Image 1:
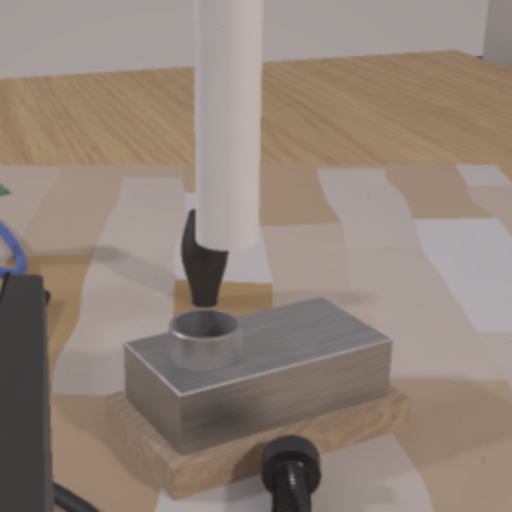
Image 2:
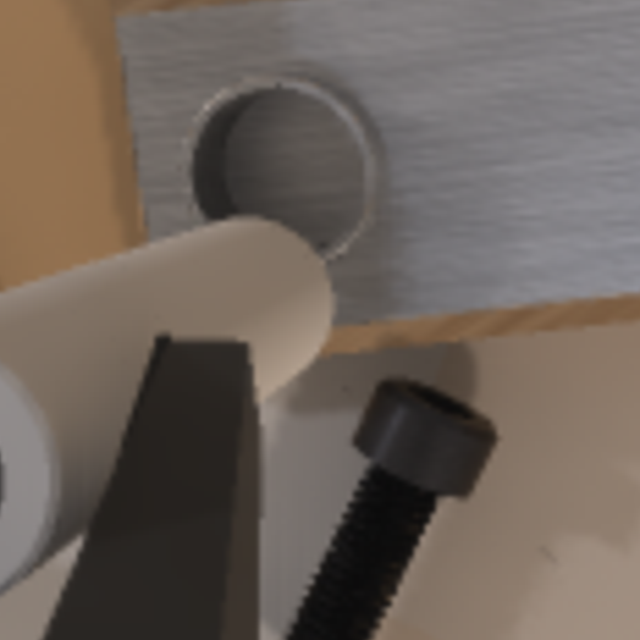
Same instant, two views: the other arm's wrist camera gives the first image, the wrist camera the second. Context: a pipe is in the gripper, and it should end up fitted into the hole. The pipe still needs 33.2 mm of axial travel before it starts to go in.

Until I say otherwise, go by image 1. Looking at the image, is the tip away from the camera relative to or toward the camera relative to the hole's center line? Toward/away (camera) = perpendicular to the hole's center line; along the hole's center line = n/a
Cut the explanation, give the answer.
Toward
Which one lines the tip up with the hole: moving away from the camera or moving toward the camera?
Away
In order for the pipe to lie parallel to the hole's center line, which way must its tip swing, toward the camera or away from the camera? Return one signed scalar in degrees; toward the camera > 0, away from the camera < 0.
0
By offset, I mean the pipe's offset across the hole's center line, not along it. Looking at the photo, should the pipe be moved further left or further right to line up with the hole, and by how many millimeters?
Further left, 7.0 mm
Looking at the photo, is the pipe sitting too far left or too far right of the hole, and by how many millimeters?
Too far right, 7.0 mm
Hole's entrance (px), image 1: (205, 323)
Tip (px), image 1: (227, 239)
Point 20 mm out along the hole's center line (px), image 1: (204, 266)
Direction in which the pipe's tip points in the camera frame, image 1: [0.01, 0.91, 0.41]
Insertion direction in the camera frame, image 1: [0.01, 0.91, 0.41]
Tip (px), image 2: (247, 303)
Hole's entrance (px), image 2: (278, 174)
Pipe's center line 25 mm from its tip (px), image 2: (200, 328)
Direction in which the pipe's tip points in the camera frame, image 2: [0.00, -0.15, 0.99]
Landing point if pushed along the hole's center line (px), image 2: (298, 276)
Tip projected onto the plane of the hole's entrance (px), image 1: (226, 337)
